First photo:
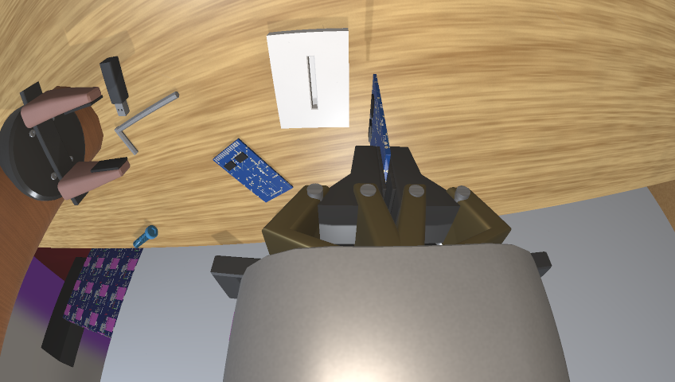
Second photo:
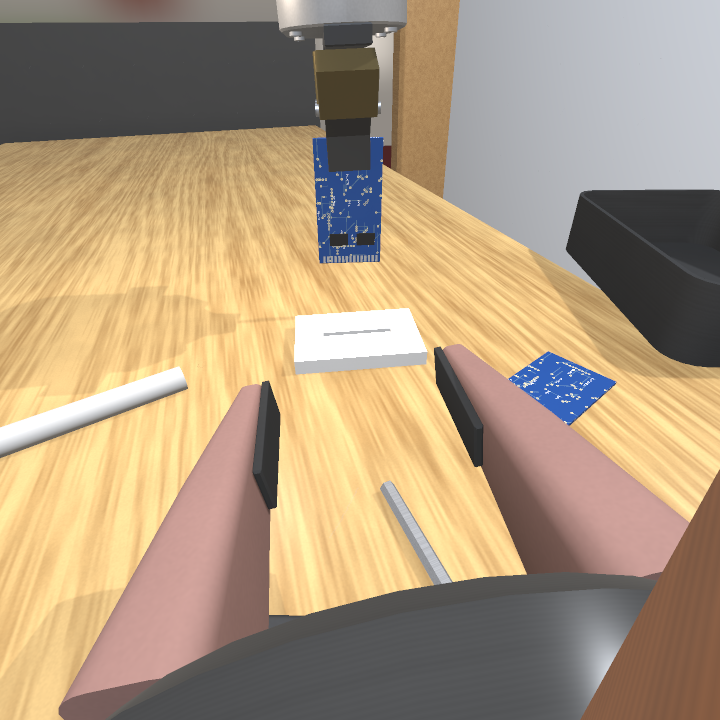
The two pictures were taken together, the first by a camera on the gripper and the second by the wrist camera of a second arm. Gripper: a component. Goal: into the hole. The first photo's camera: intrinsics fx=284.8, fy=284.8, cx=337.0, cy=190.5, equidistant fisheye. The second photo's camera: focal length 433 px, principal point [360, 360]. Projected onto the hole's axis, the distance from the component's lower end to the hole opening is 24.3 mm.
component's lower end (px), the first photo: [372, 102]
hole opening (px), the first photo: [312, 83]
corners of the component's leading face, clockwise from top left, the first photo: [373, 73], [376, 73], [371, 128], [368, 128]
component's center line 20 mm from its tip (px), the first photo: [375, 124]
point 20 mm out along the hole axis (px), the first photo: [309, 99]
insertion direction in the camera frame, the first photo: [0.02, -0.72, 0.69]
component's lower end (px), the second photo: [349, 262]
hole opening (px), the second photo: [357, 331]
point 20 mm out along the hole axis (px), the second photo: [356, 296]
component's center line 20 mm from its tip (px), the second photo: [349, 225]
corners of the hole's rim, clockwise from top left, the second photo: [323, 332], [389, 327], [391, 330], [323, 335]
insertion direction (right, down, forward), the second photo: [0.02, 0.82, 0.57]
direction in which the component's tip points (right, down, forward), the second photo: [0.00, 0.82, 0.58]
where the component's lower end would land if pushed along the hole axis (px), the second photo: [351, 302]
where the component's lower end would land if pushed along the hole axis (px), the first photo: [369, 83]
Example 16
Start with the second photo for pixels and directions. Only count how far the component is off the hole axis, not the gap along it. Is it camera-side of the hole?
No.
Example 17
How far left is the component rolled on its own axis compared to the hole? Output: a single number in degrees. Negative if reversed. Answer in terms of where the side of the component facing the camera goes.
2
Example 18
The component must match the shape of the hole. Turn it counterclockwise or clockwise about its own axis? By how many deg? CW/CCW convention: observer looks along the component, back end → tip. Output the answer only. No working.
2 deg counterclockwise
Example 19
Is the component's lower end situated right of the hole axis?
no
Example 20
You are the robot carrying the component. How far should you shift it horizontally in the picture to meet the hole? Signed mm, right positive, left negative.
+2.7 mm
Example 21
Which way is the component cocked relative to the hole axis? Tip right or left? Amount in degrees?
1 deg left
